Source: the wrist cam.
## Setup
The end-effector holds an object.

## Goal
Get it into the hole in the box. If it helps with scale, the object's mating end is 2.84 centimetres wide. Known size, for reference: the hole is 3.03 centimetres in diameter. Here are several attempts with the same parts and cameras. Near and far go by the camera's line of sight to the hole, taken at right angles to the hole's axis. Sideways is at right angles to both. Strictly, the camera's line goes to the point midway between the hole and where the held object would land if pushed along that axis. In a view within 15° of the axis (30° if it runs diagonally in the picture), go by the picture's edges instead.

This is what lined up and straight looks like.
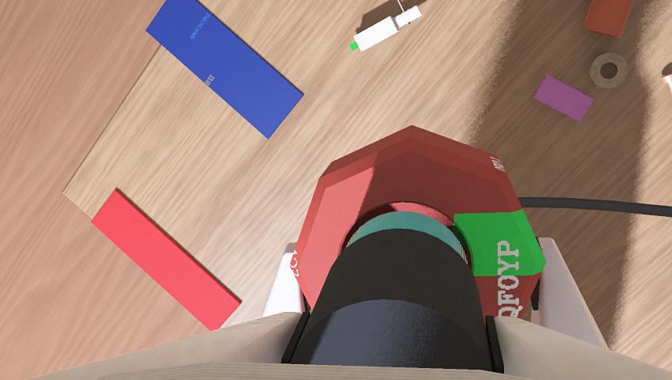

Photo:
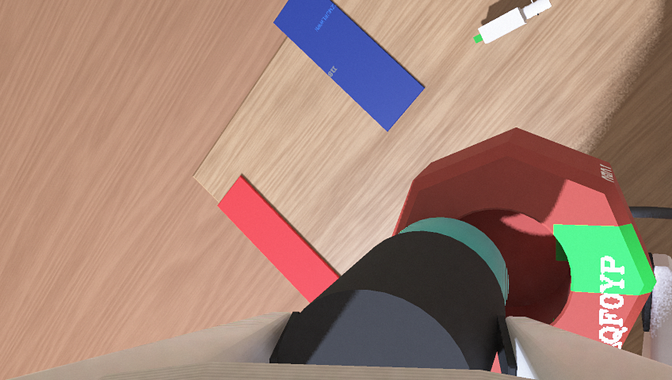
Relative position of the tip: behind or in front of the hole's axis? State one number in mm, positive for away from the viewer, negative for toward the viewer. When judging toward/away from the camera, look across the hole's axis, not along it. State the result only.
4.8
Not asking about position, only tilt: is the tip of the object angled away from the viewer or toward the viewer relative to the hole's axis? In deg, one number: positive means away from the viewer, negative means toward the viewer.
2
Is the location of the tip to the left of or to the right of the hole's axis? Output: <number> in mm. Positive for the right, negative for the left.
-10.6
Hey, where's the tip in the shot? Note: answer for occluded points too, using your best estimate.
(444, 277)
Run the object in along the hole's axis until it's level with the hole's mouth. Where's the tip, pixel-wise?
(445, 276)
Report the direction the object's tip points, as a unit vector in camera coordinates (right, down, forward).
[0.34, -0.17, 0.92]
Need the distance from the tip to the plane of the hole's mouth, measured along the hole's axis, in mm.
1.1 mm

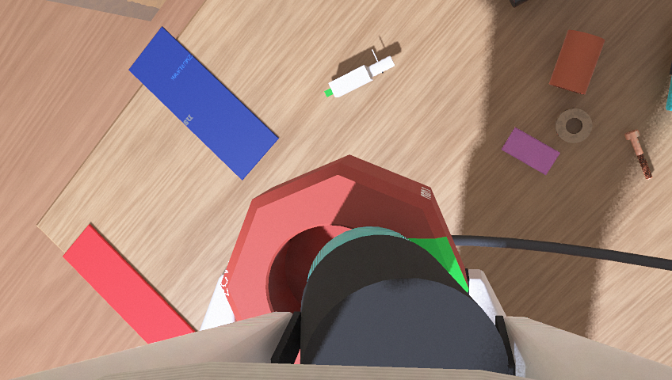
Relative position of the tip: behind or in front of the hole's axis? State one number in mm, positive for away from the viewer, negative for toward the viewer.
-5.0
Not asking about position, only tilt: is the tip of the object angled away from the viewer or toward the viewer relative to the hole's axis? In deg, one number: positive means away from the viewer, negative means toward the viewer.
6
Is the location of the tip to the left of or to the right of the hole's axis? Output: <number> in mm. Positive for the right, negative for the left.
7.9
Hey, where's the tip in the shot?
(369, 286)
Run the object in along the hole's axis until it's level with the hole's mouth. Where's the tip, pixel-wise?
(370, 283)
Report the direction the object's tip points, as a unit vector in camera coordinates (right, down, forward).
[-0.05, -0.10, 0.99]
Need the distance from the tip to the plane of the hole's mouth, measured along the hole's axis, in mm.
2.7 mm
